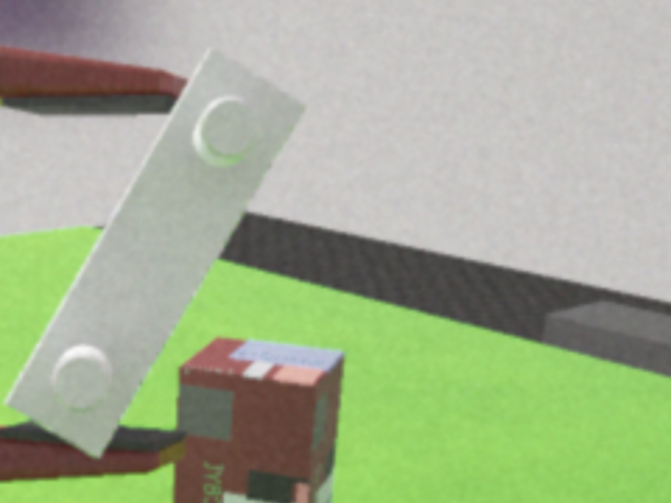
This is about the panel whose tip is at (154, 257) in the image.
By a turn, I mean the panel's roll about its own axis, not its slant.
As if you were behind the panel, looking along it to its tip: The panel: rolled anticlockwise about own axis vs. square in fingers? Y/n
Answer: Yes
